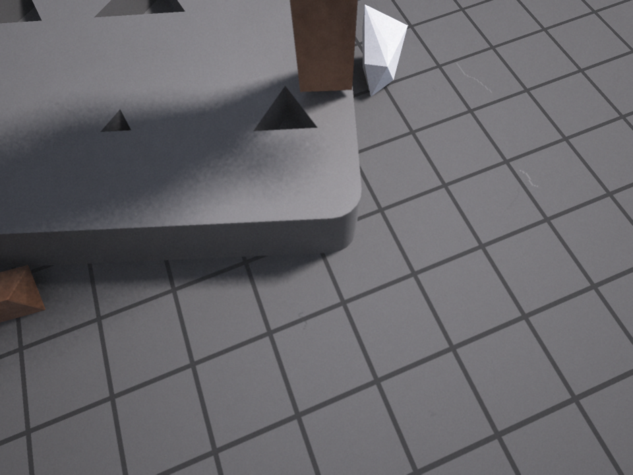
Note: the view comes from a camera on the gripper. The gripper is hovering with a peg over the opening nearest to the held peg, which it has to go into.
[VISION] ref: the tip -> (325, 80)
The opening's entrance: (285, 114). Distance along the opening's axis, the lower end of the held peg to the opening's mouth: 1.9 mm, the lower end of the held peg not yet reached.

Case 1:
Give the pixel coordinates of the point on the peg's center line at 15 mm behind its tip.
(324, 39)
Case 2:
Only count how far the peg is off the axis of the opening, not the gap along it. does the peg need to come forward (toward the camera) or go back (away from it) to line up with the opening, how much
forward, 10 mm
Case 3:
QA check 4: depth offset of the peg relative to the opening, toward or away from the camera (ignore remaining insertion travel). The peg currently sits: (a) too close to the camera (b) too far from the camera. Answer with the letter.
b
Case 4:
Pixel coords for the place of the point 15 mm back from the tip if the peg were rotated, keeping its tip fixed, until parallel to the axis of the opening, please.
(324, 39)
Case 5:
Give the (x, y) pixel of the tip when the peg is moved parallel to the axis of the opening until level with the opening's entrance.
(325, 84)
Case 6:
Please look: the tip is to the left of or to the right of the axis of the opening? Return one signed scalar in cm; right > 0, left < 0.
1.4
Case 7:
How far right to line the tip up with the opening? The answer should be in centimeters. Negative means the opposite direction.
-1.4
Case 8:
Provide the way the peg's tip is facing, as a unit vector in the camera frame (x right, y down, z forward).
[0.04, 0.37, 0.93]
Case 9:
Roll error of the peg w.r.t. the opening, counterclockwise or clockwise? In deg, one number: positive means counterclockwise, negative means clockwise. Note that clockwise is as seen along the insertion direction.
-1
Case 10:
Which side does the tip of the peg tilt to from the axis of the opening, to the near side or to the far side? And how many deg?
0°
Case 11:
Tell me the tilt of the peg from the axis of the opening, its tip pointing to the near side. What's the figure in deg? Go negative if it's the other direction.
0
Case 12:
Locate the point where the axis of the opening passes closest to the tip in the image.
(284, 110)
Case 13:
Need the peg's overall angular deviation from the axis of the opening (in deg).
0°
